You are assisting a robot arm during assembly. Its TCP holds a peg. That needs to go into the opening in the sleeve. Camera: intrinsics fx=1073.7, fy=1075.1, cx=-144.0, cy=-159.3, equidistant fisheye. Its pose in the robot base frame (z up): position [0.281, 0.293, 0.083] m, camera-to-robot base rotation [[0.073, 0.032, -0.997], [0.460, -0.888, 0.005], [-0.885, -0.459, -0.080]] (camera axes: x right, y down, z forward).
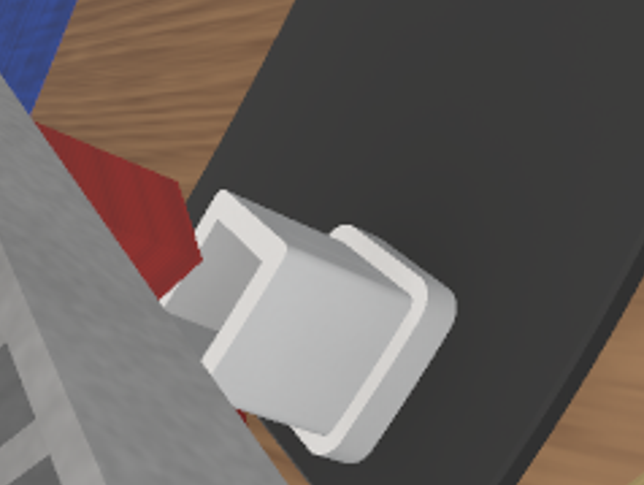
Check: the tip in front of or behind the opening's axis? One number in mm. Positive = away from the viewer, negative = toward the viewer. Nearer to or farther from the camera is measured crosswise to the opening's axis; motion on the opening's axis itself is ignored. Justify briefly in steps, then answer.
Tip at (155, 253), opening at (209, 287)
Gap along the axis ≈ 9.7 mm
Pushed straight in, it lands at (237, 286)
Its miss has a component of 24.3 px toward the viewer
Scale that way ≈ 5.46 px/mm
Offset = 24.3 / 5.46 = 4.5 mm
So: -4.5
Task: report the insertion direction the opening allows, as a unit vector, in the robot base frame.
[0.00, 0.00, -1.00]
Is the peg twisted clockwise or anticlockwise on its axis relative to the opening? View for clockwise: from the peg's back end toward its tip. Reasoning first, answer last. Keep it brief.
Across its tip, its midline runs from (121, 284) to (190, 219)
Matched to the opening, that would run from (128, 297) to (182, 206)
So it's rolled about 23° clockwise
So: clockwise
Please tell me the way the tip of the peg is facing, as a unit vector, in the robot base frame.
[-0.15, 0.00, -0.99]
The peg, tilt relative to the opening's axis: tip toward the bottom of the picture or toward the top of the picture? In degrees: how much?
up, 2 degrees
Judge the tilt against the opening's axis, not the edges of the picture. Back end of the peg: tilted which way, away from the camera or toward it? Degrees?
Toward the camera, 8°
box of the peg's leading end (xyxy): [112, 181, 203, 325]
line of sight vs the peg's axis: 53 degrees
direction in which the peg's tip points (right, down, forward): [0.87, 0.45, 0.23]
